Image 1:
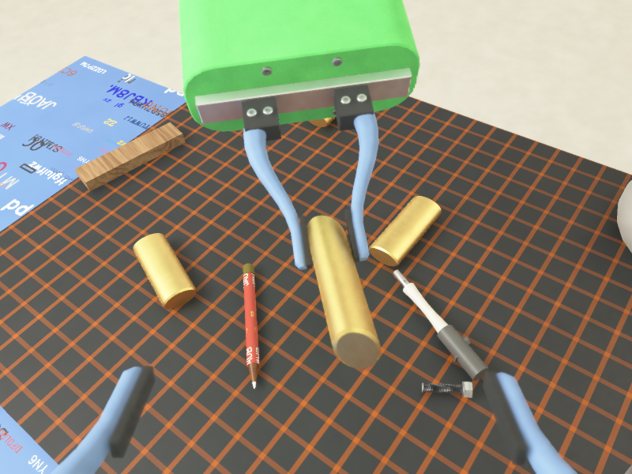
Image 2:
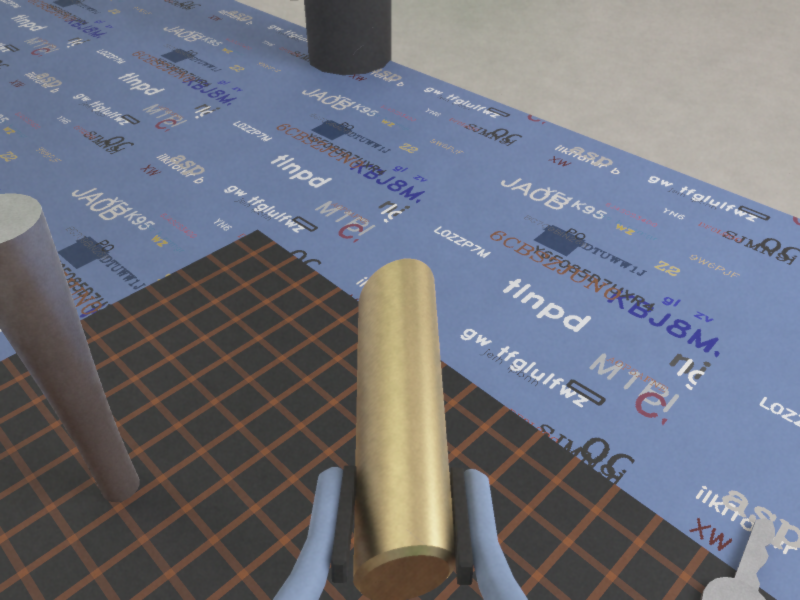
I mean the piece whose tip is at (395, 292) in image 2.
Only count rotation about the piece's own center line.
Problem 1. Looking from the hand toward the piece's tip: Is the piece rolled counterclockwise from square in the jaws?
no

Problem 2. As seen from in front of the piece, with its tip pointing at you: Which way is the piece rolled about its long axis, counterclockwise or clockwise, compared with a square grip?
counterclockwise

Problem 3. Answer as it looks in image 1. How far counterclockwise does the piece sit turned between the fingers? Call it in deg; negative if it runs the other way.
19.6

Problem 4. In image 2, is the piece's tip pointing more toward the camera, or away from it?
away

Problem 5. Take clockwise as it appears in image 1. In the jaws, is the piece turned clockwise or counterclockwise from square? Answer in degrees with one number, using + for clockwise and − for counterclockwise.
-19.6
